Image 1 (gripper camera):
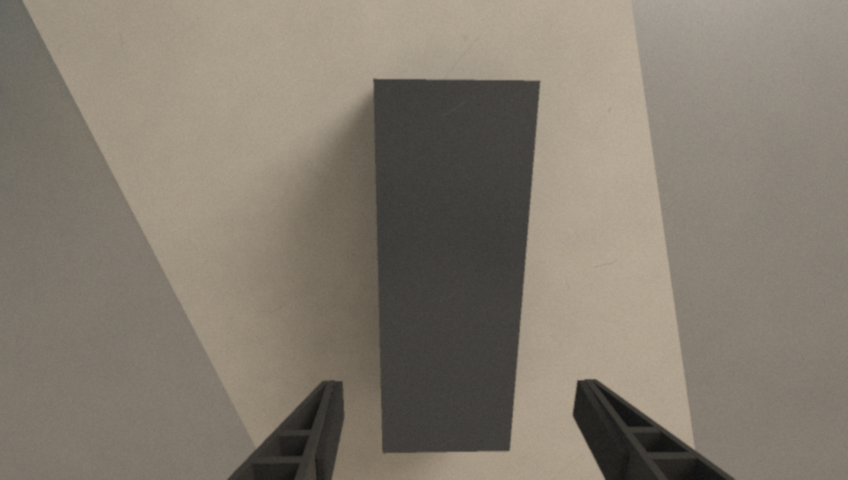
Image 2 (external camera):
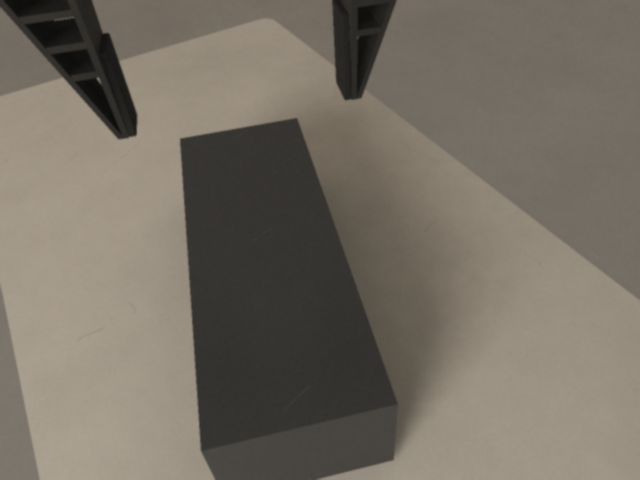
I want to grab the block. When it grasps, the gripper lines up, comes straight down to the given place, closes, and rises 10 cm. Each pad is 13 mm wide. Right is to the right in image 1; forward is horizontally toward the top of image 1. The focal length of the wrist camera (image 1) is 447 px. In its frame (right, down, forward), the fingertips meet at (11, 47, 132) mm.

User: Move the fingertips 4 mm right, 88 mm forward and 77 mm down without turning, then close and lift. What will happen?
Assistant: It's held firmly, and lifts cleanly.

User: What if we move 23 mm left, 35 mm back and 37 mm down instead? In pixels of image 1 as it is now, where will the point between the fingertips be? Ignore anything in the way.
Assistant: (391, 412)

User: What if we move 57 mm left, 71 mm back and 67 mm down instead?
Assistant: (323, 436)

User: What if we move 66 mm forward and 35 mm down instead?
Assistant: (453, 157)

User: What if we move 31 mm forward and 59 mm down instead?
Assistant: (446, 238)

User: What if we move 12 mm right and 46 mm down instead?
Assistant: (478, 322)

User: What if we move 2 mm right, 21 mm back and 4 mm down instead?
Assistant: (462, 445)

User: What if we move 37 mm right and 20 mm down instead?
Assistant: (560, 357)
